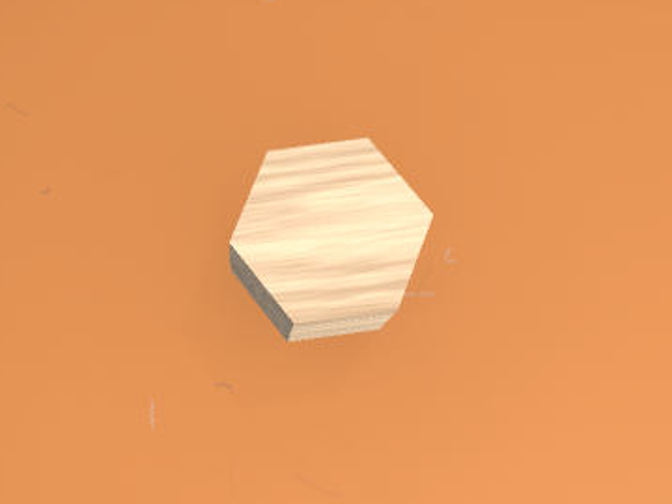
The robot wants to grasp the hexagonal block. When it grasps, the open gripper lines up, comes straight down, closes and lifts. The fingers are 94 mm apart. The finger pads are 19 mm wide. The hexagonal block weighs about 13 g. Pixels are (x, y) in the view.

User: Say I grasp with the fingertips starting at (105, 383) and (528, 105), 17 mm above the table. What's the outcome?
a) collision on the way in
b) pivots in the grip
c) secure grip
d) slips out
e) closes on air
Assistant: c
